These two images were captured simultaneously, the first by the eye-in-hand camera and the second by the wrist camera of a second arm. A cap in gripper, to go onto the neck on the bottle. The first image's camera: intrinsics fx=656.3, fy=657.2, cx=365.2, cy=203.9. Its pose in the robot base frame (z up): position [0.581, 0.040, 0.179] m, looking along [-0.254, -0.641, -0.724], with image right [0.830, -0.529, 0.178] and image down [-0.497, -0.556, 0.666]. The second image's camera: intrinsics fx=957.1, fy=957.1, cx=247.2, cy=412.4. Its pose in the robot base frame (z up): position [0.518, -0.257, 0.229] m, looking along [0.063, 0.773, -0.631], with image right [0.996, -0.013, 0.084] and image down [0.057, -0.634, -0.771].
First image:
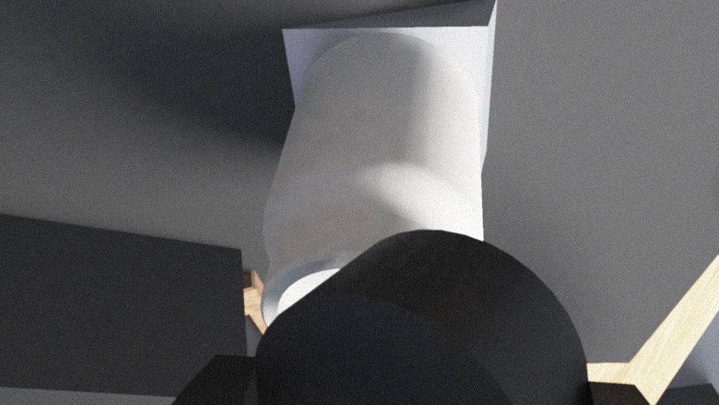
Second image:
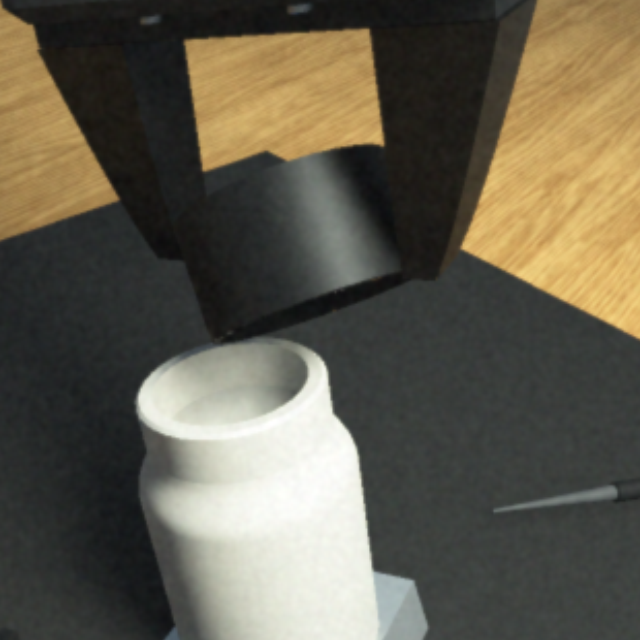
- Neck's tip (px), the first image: [360, 323]
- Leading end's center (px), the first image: [450, 354]
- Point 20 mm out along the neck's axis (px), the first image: [350, 402]
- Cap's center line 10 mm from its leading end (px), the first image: [429, 382]
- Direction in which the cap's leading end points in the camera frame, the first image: [0.51, -0.32, 0.80]
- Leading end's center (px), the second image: [319, 308]
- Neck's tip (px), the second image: [229, 381]
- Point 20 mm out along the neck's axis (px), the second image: [214, 308]
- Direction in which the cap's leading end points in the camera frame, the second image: [0.32, 0.95, 0.00]
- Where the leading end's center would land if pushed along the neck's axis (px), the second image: [327, 365]
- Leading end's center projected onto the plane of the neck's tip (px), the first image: [451, 292]
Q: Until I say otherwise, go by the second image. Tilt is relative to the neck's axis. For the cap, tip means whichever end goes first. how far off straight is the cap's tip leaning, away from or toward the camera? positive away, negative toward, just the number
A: -31.2°
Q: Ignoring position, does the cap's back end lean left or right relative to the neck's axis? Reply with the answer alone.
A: Left
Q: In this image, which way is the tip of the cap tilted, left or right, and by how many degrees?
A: Right, 9.1 degrees
